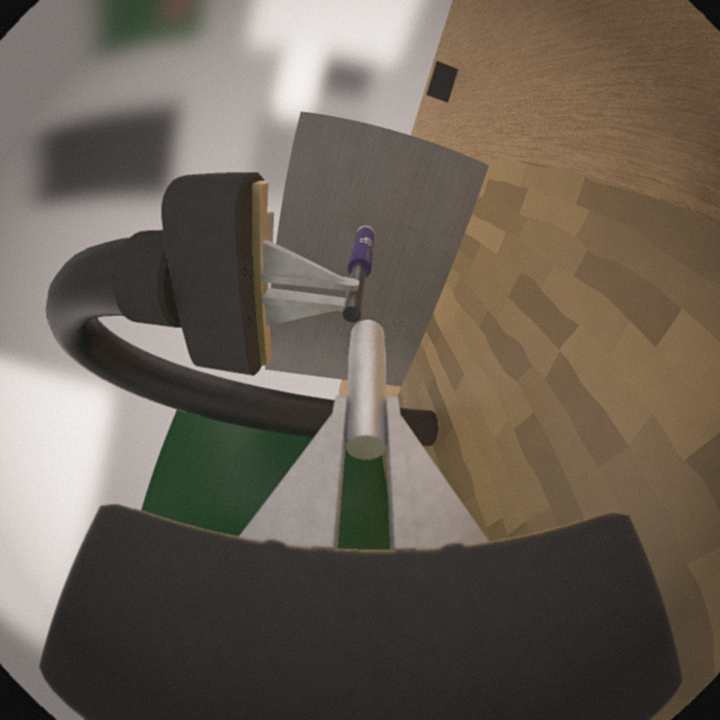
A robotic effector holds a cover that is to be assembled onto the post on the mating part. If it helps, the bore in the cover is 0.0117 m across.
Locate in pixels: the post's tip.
[351, 314]
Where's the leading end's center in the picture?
[367, 334]
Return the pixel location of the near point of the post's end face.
[352, 306]
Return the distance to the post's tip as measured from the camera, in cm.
16.7 cm
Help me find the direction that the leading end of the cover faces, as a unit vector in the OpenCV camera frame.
[0.02, -0.54, 0.84]
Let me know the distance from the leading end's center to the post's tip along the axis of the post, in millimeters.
12 mm
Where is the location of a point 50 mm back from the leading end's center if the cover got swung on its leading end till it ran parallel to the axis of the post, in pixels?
[362, 406]
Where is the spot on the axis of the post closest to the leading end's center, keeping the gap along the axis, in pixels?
[349, 326]
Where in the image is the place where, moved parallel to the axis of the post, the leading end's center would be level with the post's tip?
[368, 321]
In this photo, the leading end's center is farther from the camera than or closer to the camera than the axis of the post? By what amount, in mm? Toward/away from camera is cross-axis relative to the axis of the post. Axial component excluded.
Farther, 4 mm
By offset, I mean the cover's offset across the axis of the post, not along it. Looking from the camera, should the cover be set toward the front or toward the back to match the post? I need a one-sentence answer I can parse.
It should be set toward the front.
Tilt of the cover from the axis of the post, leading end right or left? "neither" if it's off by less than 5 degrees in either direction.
neither
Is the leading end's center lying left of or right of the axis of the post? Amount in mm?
Right, 10 mm
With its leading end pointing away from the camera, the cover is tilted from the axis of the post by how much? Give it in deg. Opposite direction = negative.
+7
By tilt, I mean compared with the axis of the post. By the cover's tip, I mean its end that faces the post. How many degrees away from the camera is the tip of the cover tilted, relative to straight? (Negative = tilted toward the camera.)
7°
